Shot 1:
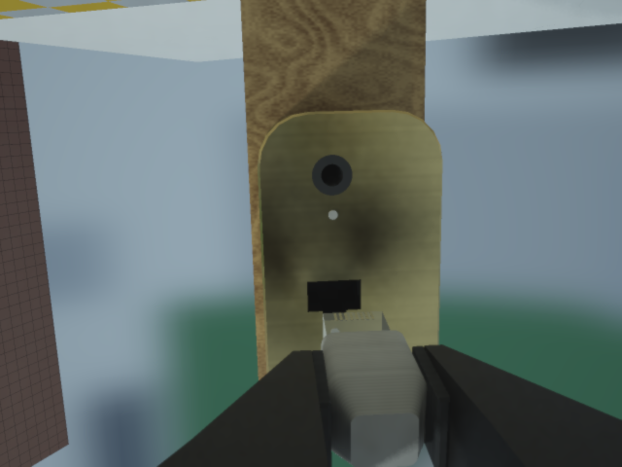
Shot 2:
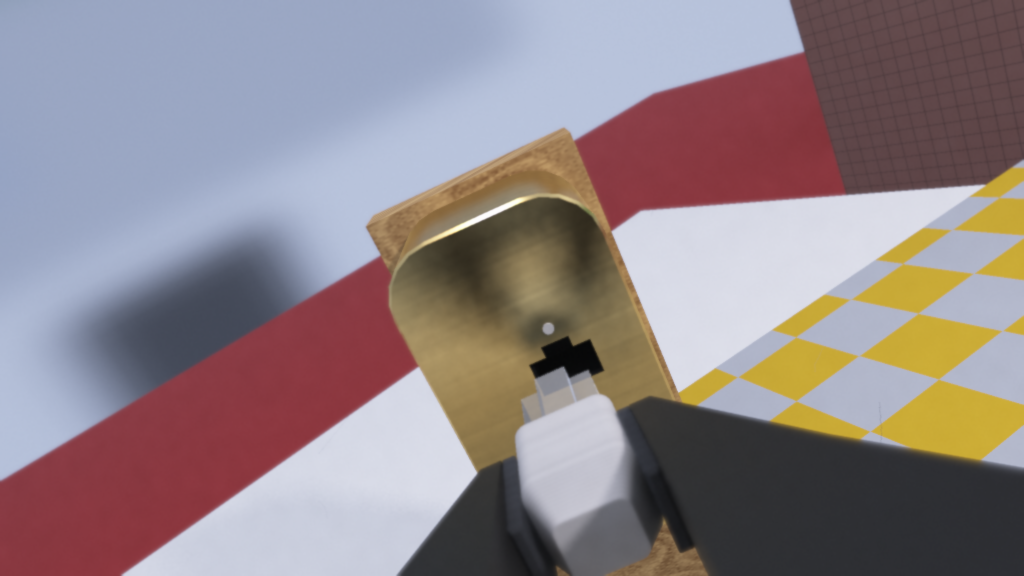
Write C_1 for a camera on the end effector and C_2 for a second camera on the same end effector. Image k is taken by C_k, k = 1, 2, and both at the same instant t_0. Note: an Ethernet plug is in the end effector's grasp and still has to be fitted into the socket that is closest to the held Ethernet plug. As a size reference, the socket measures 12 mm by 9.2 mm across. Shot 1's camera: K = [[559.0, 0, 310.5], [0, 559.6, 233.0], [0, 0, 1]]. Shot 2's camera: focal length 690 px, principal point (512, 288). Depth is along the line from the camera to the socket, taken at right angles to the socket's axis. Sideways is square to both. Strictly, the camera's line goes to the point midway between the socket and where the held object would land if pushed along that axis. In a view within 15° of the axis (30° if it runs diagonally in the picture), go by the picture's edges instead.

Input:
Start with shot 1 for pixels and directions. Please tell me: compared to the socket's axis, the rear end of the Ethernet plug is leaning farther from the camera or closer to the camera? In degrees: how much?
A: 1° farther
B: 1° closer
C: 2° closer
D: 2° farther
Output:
D
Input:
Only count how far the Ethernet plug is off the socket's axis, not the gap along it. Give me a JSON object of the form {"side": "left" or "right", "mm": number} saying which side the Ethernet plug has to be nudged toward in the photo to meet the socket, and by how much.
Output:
{"side": "left", "mm": 1.1}
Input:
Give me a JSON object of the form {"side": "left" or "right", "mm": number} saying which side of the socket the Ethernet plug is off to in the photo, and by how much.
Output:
{"side": "right", "mm": 1.1}
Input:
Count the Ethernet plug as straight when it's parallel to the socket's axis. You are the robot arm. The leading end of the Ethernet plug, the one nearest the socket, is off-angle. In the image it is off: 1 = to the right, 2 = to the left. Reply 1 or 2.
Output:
1
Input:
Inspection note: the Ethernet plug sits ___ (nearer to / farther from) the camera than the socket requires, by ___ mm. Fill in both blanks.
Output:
Farther from, 2.4 mm
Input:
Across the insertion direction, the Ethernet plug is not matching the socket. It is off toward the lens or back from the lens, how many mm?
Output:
Back from the lens, 2.4 mm.
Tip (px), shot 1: (352, 327)
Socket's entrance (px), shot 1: (334, 295)
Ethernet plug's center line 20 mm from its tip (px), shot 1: (366, 378)
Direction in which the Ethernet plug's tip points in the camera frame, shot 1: [-0.05, -0.25, 0.97]
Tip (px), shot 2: (562, 401)
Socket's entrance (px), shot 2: (566, 367)
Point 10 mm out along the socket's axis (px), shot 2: (573, 393)
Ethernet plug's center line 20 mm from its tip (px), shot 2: (580, 464)
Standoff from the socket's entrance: 14.7 mm
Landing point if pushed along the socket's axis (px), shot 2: (553, 363)
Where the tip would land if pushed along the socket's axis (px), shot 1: (342, 303)
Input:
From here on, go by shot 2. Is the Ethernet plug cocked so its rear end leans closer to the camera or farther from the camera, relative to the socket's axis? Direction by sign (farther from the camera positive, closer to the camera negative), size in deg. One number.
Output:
-3
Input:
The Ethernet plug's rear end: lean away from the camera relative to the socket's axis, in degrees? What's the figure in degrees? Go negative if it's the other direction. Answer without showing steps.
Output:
-3
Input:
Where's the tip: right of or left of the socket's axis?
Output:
Left
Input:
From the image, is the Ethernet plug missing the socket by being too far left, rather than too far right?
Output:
Yes
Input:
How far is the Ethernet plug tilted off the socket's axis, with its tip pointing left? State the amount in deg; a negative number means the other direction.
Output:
1
